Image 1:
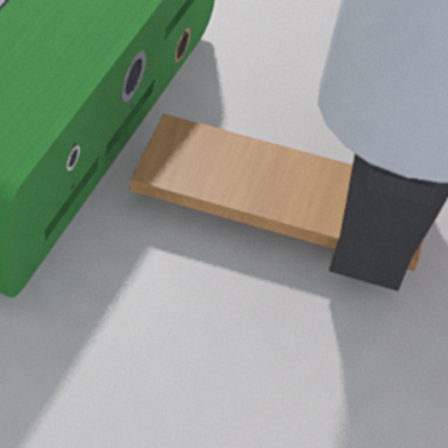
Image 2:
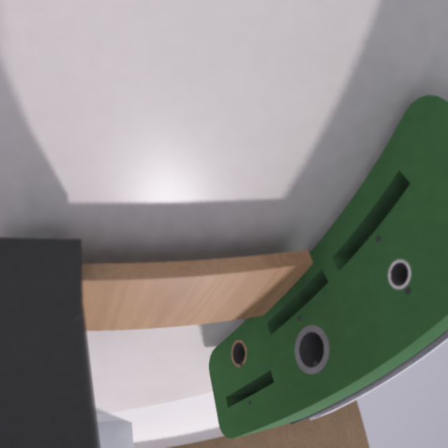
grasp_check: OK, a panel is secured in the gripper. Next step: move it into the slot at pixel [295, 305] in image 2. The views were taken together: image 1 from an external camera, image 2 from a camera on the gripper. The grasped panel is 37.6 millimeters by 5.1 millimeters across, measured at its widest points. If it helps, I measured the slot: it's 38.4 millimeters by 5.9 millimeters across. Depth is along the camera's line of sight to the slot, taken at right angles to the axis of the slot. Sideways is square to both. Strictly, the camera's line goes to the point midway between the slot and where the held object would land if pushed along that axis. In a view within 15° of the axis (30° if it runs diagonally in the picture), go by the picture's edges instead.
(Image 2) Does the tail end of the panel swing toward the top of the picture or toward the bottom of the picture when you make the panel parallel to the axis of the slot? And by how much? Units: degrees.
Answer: up, 3.7°

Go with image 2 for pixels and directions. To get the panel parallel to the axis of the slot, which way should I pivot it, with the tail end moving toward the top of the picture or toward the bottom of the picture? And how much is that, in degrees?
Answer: up, 3.7°

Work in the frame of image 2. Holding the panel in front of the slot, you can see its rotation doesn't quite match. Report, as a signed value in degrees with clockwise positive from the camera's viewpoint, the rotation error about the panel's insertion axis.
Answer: +3.9 degrees

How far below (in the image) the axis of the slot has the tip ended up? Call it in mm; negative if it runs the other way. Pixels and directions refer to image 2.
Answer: -7

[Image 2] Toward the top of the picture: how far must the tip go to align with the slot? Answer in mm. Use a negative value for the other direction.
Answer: -7

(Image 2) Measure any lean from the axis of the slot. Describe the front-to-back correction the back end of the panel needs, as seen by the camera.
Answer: Leaning toward the camera

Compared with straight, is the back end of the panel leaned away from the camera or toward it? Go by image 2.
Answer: Away from the camera

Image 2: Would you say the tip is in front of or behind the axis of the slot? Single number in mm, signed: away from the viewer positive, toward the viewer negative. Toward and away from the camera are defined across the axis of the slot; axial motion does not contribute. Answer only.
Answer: -6

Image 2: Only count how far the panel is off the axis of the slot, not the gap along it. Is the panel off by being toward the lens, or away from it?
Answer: Toward the lens, 6 mm.
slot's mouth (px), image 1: (130,117)
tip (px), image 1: (146,150)
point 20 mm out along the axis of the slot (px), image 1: (181,136)
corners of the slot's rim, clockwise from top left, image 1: (154,79), (153,91), (105,157), (106,145)
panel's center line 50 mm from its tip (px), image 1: (284,189)
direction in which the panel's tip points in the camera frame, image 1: [-0.94, -0.29, 0.19]
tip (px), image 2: (284,286)
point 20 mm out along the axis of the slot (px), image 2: (255,309)
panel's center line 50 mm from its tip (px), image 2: (150,300)
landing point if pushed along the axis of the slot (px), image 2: (305,284)
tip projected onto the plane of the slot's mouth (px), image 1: (118,140)
